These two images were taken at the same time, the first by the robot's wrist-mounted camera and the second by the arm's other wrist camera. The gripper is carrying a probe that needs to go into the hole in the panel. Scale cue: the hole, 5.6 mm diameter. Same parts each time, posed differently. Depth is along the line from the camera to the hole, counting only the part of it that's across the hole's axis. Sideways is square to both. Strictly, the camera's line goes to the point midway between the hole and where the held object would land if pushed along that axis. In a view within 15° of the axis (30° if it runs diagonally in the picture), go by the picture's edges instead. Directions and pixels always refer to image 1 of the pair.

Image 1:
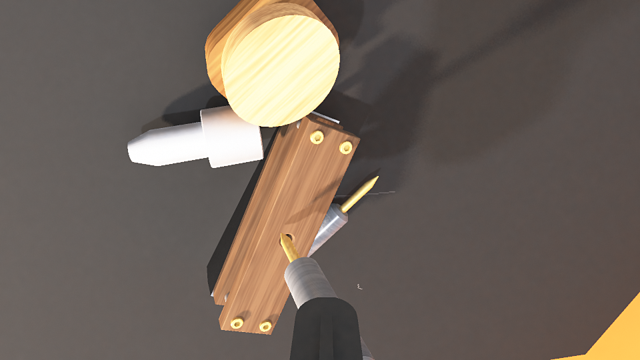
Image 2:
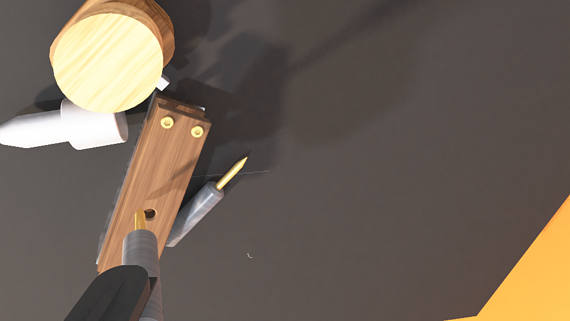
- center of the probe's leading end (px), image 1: [281, 233]
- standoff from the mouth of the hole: 4.7 mm

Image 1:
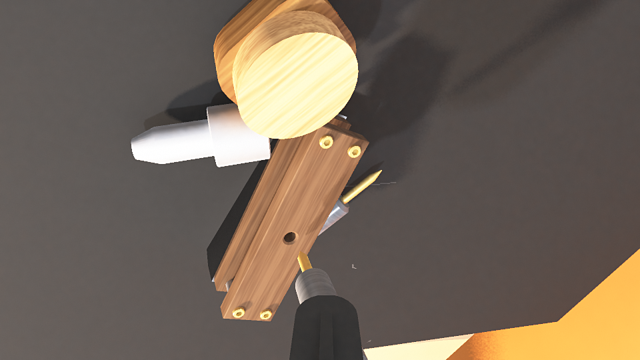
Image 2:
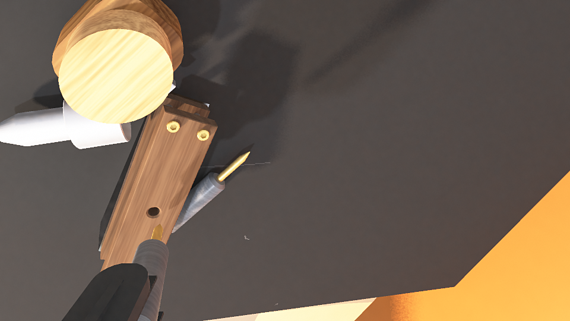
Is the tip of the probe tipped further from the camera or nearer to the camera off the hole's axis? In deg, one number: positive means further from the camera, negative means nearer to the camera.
19
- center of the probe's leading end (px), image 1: [300, 251]
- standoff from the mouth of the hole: 7.9 mm
